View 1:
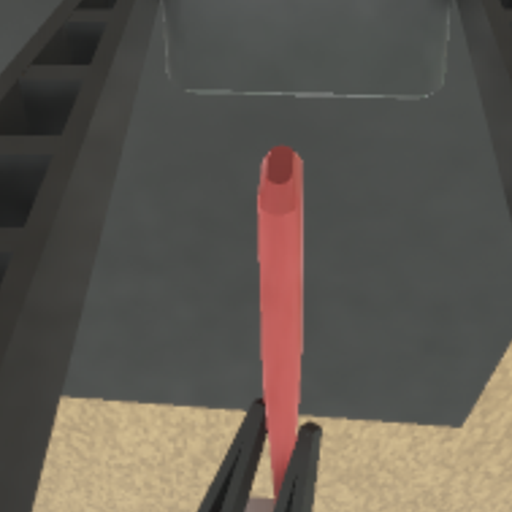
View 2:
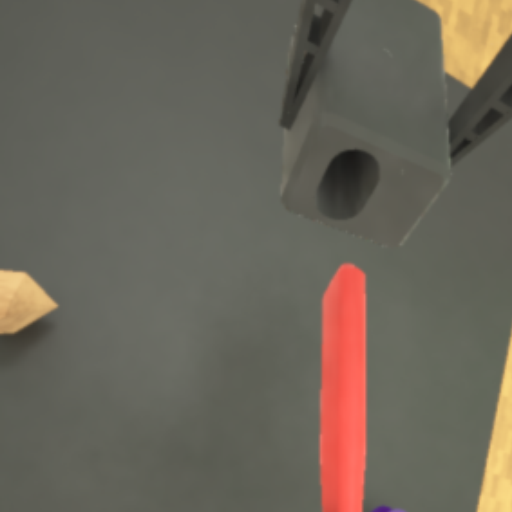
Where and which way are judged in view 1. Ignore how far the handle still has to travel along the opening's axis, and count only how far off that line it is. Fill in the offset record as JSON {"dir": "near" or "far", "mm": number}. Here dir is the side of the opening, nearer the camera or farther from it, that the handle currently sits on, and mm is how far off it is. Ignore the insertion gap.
{"dir": "far", "mm": 2}
